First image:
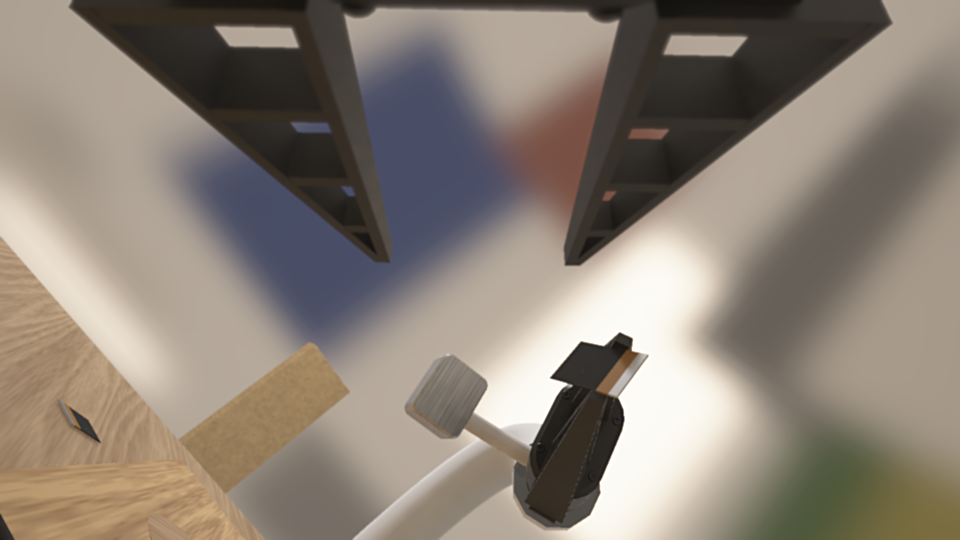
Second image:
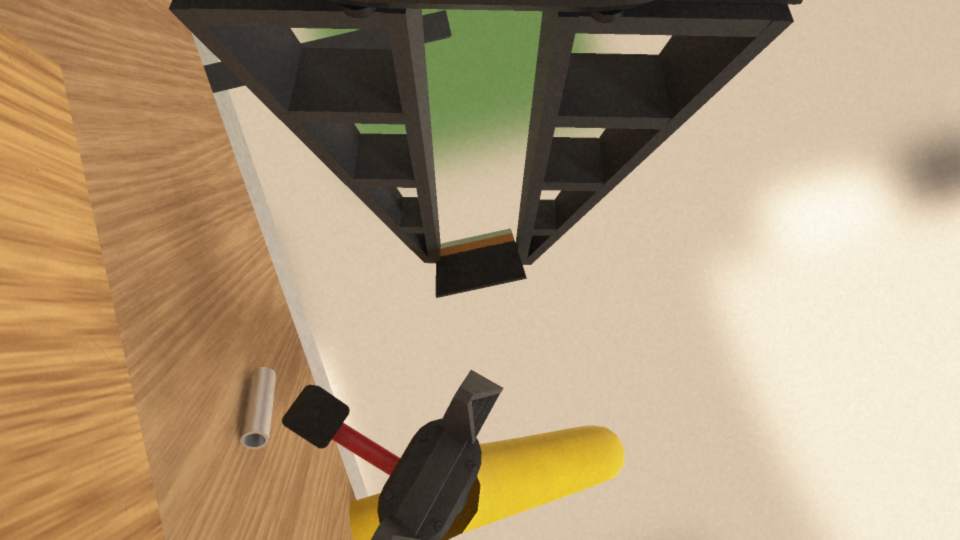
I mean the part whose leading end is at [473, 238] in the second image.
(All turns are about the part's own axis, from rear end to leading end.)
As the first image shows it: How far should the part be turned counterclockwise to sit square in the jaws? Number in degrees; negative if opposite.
13
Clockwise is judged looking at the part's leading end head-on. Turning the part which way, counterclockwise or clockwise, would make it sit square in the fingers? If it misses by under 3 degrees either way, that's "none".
Counterclockwise
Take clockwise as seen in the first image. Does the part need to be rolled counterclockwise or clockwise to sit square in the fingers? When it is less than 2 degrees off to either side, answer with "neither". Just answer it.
Counterclockwise
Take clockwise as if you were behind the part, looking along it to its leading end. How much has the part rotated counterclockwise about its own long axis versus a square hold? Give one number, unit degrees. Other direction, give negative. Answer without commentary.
13
